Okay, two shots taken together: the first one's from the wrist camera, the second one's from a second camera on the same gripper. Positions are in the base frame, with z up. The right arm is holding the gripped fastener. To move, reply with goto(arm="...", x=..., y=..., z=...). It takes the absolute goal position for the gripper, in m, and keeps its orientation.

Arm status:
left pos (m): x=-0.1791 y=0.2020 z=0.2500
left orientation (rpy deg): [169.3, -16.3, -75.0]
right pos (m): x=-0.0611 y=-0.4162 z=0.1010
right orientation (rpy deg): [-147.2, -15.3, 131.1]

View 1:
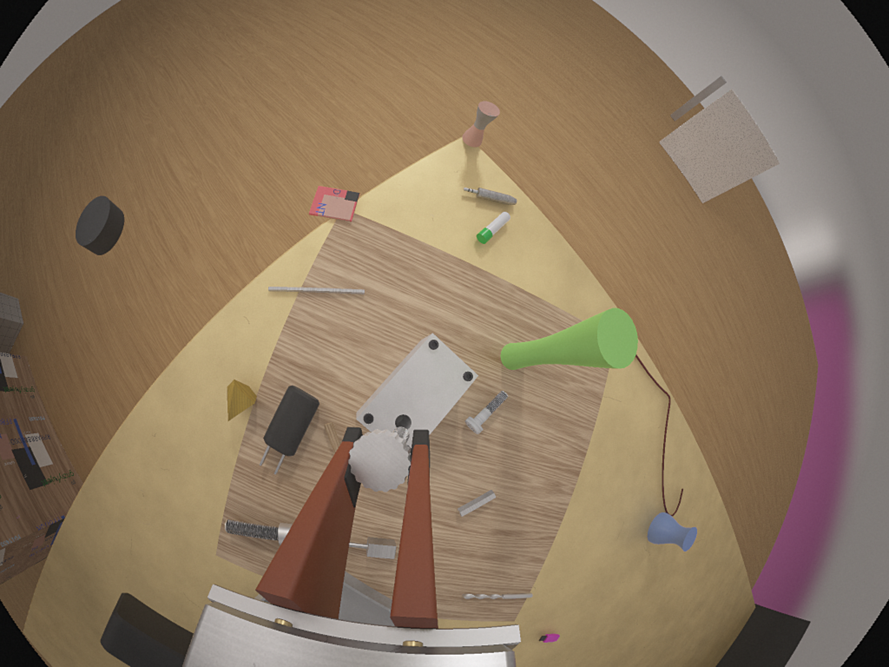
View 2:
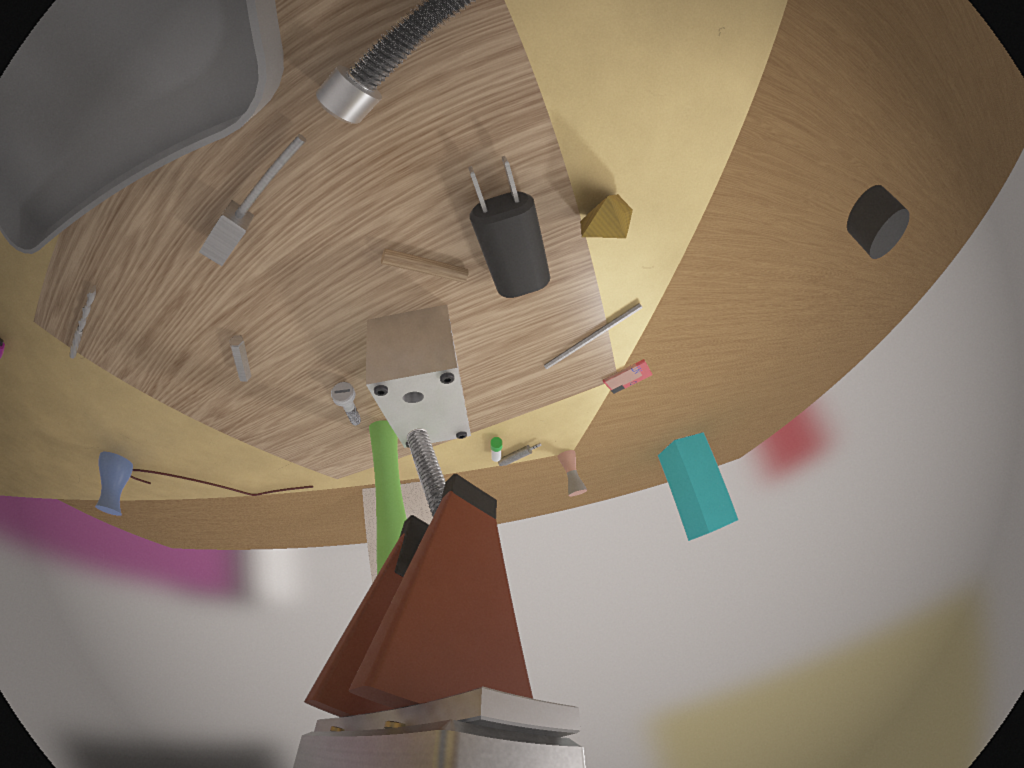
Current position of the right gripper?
x=-0.0611 y=-0.4162 z=0.1010

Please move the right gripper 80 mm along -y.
goto(arm="right", x=-0.0611, y=-0.4962, z=0.1010)
